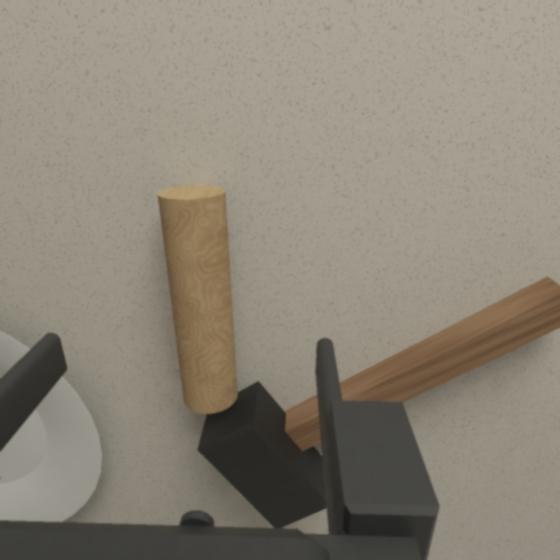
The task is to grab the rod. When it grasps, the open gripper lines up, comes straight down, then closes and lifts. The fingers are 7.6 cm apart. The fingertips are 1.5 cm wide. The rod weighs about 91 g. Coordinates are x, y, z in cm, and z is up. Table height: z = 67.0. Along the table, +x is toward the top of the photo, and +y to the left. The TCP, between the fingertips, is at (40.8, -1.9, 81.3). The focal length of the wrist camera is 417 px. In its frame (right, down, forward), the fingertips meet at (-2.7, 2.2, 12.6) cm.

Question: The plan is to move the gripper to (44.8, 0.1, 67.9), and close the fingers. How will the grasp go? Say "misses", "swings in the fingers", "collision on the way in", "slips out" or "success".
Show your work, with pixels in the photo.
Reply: Open fingertips: (134, 156) and (269, 158)
Their height above the table: 0.9 cm
Way in: clear.
Between the pads: nothing. They close 1.0 cm to the side of it.
Answer: misses

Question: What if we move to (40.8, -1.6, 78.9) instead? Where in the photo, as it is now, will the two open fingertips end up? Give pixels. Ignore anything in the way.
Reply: (89, 313) and (302, 317)

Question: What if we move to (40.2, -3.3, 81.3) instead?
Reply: (112, 369) and (358, 374)

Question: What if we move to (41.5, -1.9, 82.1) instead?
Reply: (47, 347) and (317, 352)

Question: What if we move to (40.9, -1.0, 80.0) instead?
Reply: (58, 325) and (286, 329)

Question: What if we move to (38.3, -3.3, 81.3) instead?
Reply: (122, 416) and (355, 421)

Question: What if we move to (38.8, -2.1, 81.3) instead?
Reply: (84, 403) and (318, 409)

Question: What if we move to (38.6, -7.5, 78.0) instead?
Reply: (257, 354) and (450, 358)
